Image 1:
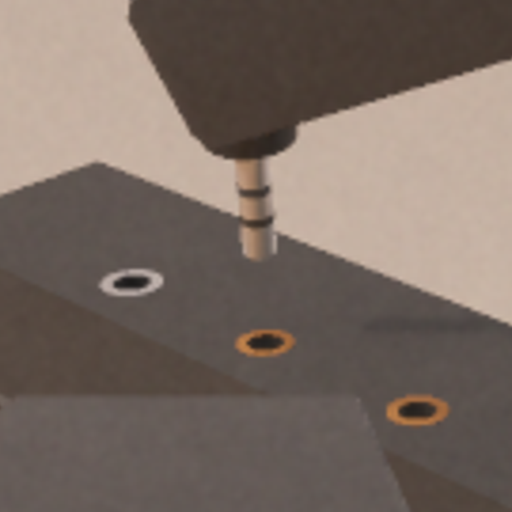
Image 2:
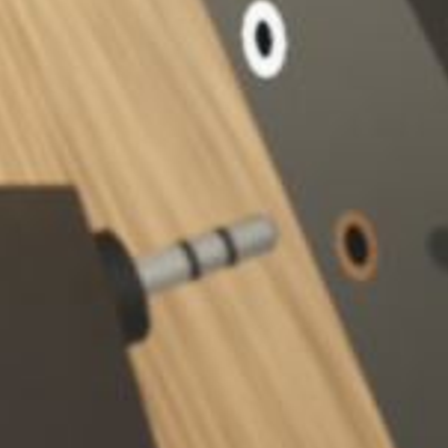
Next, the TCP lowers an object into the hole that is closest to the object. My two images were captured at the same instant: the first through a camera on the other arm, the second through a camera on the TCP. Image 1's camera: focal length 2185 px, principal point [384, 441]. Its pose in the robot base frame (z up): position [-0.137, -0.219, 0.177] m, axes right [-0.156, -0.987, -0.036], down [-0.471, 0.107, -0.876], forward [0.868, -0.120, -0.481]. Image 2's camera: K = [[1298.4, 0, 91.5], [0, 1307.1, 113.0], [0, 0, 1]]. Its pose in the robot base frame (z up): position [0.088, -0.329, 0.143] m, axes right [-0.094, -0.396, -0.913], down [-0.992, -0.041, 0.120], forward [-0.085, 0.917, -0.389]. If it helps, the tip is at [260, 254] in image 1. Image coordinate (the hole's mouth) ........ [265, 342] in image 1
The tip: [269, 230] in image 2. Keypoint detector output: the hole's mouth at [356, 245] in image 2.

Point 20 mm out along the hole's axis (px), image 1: [253, 160]
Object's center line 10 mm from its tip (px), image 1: [252, 169]
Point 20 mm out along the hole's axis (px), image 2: [152, 284]
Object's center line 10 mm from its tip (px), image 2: [166, 268]
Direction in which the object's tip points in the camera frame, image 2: [0.90, -0.28, 0.34]
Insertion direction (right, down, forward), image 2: [0.91, -0.12, 0.39]
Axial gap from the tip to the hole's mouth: 8.7 mm
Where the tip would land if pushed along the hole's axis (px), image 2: [355, 214]
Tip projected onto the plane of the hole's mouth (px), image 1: [265, 331]

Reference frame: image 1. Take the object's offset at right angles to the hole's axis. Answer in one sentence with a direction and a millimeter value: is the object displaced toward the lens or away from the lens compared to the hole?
It is displaced 2.8 mm away from the lens.

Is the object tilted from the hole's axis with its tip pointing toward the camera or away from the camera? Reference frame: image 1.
Away

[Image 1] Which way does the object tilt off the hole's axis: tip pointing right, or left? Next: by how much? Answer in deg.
1 degree right

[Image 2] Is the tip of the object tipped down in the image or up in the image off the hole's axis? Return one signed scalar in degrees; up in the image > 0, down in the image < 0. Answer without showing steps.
9

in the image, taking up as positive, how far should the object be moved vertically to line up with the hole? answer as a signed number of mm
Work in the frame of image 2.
-2.6 mm

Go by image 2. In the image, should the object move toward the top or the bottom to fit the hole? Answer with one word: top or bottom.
bottom
